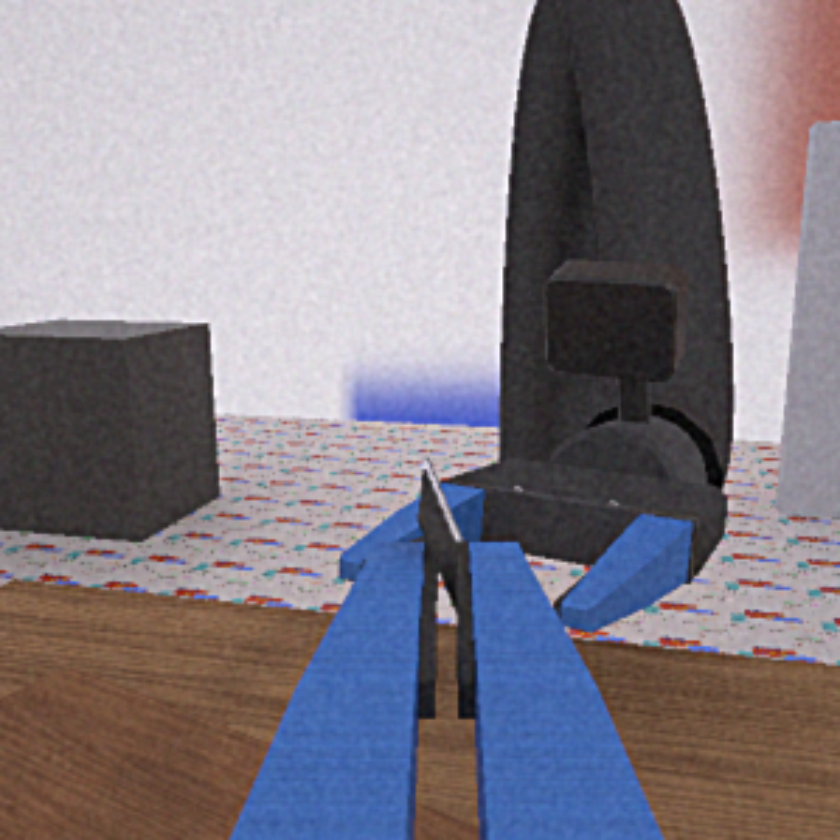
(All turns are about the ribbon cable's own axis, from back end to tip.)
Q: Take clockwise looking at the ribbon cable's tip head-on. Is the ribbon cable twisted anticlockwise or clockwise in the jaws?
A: clockwise
